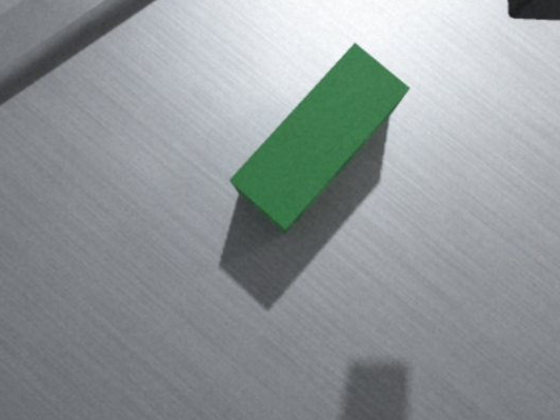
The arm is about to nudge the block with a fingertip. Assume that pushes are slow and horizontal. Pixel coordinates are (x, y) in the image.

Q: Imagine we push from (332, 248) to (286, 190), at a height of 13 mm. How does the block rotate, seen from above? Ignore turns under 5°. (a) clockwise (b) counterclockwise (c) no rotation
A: a

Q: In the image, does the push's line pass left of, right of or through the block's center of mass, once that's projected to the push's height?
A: Left of it
